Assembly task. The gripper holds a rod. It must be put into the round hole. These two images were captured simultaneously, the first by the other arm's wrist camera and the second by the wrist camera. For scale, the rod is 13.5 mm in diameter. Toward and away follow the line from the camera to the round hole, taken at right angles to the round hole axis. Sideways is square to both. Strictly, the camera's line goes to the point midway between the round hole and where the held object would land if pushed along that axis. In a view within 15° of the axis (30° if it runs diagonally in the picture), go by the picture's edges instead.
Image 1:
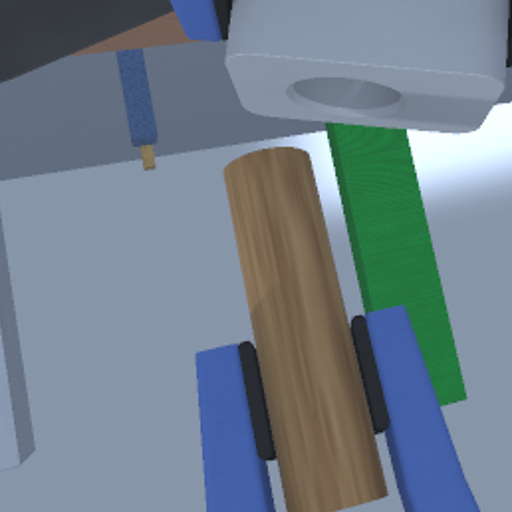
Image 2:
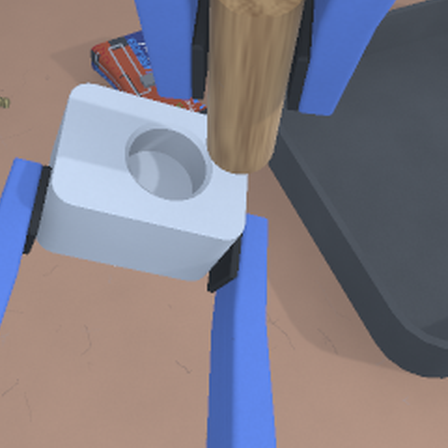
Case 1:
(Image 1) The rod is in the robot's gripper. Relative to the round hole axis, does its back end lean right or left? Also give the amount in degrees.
18° right
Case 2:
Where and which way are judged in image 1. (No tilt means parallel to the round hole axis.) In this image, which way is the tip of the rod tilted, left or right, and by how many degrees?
Left, 18 degrees
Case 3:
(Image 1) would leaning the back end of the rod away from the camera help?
yes
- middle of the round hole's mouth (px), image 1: (346, 98)
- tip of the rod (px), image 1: (267, 166)
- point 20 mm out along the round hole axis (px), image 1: (334, 224)
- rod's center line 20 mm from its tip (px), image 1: (293, 291)
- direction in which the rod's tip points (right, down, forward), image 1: [-0.23, -0.91, 0.34]
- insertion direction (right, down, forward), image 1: [0.09, -0.97, 0.22]
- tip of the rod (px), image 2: (240, 143)
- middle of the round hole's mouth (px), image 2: (169, 160)
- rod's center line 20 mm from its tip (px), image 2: (246, 91)
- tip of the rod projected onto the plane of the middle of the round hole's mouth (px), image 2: (219, 173)
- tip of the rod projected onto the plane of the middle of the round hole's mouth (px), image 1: (275, 91)
